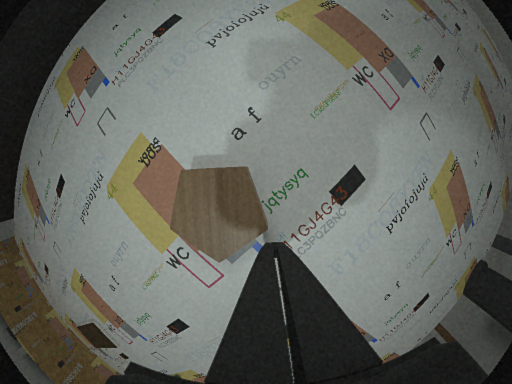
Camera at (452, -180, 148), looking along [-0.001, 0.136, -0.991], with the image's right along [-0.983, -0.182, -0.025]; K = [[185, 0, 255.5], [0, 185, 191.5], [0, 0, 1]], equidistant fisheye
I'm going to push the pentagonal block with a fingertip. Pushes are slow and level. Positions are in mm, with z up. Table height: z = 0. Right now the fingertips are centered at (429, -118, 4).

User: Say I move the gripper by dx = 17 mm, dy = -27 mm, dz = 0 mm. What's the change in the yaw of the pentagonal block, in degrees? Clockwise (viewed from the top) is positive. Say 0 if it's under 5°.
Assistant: -20

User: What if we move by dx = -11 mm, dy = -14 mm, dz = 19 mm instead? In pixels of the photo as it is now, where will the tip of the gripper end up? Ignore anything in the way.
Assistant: (293, 241)

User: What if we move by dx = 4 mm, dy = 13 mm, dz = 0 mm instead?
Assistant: (266, 258)

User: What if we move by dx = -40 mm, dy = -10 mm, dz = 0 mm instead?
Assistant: (320, 241)
